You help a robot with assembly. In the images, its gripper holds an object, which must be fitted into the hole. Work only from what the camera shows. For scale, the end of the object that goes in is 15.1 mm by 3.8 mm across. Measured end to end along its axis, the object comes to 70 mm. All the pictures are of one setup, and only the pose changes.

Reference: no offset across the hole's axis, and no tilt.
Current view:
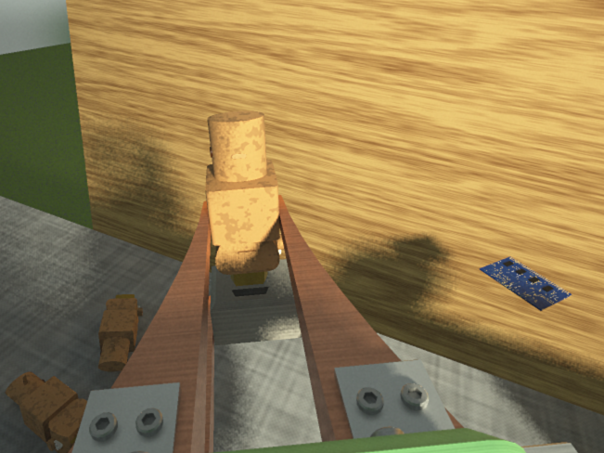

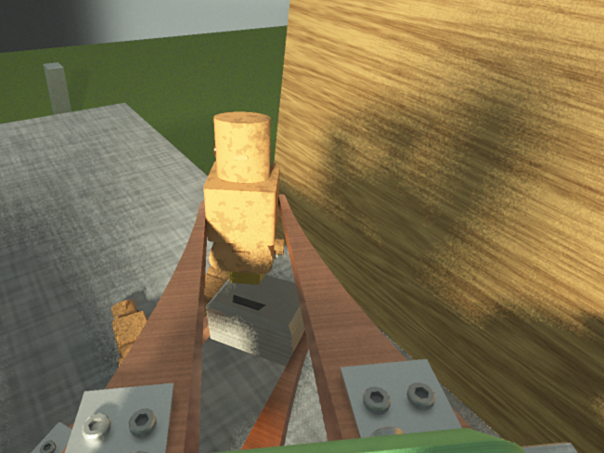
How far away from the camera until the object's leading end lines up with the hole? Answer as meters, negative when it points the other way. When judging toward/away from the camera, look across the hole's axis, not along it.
0.0000
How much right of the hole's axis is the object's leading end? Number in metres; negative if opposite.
0.0000
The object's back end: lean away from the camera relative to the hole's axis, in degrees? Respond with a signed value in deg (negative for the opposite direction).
-2
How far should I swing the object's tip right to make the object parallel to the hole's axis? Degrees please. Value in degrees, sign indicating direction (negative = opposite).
3
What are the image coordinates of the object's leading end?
[245, 281]
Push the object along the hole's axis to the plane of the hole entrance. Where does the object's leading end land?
[247, 302]

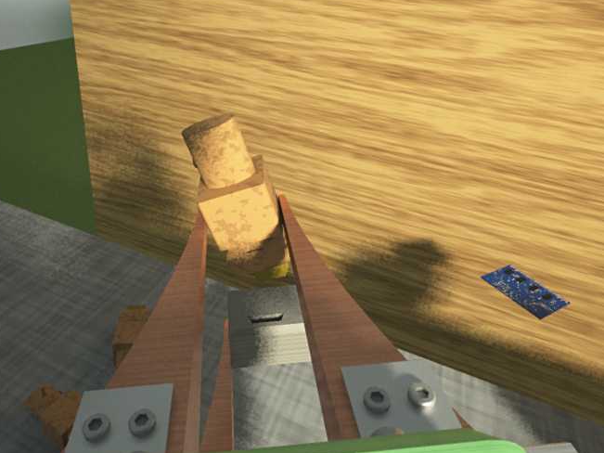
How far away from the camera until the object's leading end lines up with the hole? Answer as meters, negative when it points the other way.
-0.0004
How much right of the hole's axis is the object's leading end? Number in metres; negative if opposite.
0.0035
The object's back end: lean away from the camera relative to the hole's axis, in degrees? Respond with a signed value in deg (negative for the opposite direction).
-2
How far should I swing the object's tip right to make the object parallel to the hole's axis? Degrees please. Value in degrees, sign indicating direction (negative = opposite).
-15
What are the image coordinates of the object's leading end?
[272, 276]
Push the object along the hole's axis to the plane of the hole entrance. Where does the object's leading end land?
[274, 317]

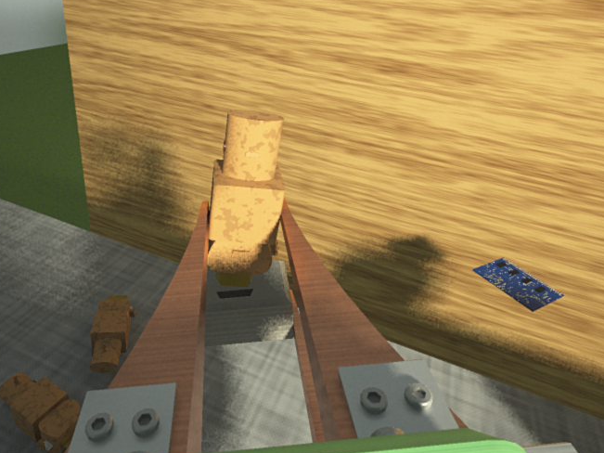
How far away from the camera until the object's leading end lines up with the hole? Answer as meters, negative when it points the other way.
0.0019
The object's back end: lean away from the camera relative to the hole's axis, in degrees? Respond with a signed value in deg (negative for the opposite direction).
1
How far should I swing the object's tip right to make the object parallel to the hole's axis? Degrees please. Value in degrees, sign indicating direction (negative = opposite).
11
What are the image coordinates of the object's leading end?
[233, 283]
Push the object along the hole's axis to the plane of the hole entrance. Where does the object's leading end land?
[235, 296]

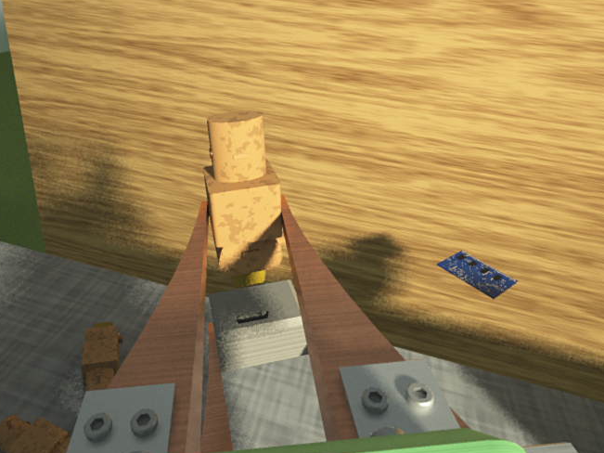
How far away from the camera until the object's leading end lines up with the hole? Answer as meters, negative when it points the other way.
0.0001
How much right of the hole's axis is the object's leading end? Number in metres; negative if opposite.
-0.0001
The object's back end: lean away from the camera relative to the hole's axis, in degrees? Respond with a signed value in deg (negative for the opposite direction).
0
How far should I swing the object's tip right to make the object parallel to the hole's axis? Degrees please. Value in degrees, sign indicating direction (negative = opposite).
0
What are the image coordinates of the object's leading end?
[249, 282]
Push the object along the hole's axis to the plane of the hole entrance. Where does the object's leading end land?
[252, 317]

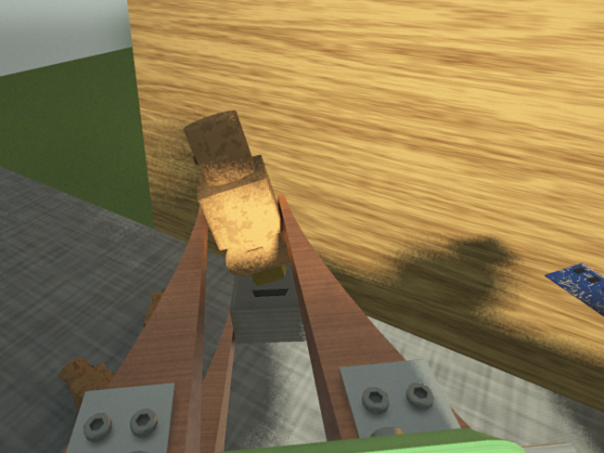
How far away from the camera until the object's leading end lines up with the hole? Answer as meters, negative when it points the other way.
0.0017
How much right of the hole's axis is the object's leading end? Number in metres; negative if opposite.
0.0008
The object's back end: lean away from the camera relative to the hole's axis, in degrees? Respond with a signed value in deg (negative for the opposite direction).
1
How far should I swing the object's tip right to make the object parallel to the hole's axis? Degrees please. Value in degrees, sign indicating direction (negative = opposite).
-11
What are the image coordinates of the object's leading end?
[270, 279]
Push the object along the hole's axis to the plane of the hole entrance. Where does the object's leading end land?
[272, 295]

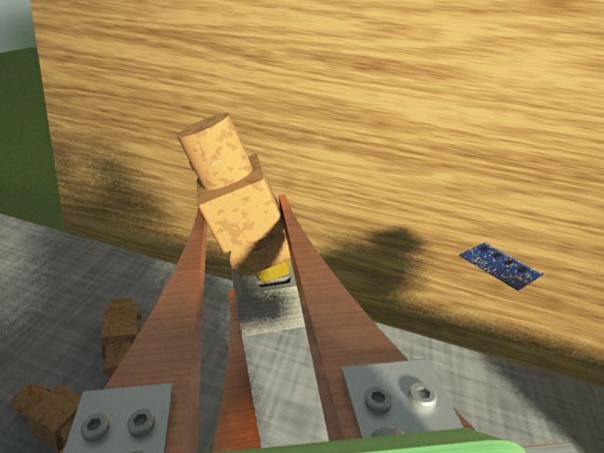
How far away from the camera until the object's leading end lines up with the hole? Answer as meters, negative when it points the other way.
0.0049
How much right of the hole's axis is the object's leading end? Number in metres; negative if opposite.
0.0006
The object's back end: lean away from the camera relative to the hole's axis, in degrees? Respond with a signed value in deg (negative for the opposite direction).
-2
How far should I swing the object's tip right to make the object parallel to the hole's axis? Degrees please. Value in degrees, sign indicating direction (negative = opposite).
-18
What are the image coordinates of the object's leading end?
[275, 275]
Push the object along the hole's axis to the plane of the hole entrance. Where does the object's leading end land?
[276, 289]

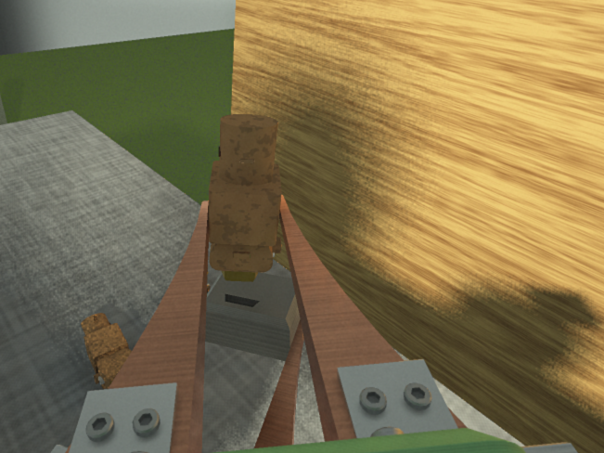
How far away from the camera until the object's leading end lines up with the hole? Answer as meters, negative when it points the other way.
-0.0030
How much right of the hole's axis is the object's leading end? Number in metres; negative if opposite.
0.0006
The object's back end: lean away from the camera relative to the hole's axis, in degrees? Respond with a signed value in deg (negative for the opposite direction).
-5
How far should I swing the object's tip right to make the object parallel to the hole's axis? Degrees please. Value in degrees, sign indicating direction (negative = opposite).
7
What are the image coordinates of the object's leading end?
[239, 278]
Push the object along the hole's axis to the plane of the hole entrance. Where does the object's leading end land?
[241, 295]
